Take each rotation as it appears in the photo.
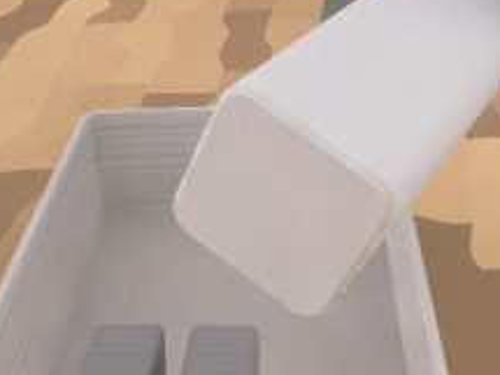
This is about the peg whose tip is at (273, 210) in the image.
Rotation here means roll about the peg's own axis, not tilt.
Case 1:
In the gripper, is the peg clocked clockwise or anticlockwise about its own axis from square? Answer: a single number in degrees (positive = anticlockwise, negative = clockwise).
-27.6
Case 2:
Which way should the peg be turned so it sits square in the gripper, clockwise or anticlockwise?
Anticlockwise
